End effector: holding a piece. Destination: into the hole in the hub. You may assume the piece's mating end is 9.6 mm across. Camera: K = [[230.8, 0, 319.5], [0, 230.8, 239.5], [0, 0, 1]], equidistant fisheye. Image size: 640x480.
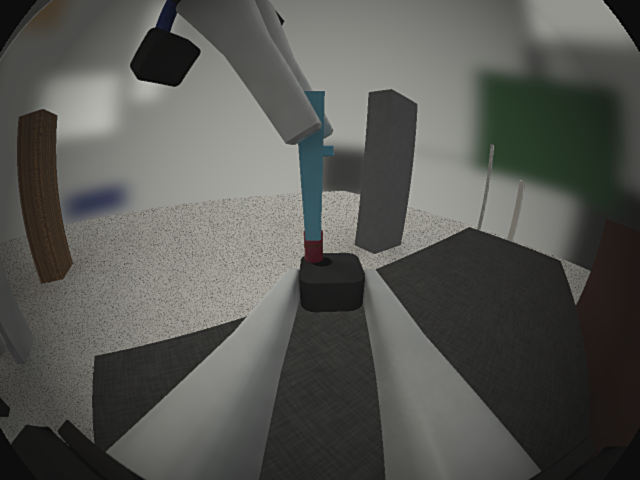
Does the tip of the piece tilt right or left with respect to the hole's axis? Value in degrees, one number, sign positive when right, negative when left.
0
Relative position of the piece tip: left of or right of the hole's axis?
left
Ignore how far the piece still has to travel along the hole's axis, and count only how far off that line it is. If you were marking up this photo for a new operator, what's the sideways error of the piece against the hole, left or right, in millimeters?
Left, 4.2 mm
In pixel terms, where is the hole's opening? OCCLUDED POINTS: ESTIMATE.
(322, 261)
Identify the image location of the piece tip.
(313, 258)
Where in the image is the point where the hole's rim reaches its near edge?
(322, 266)
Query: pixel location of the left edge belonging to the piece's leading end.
(305, 259)
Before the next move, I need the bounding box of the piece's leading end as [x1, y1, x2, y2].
[305, 255, 322, 262]
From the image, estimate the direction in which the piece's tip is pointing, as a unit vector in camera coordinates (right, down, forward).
[0.02, 0.93, 0.36]
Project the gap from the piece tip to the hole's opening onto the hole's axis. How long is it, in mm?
0.8 mm
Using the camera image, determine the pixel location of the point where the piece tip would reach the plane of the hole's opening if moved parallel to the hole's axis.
(314, 260)
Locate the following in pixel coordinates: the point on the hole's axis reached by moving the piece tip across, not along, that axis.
(322, 259)
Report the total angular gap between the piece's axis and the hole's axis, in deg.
0 degrees
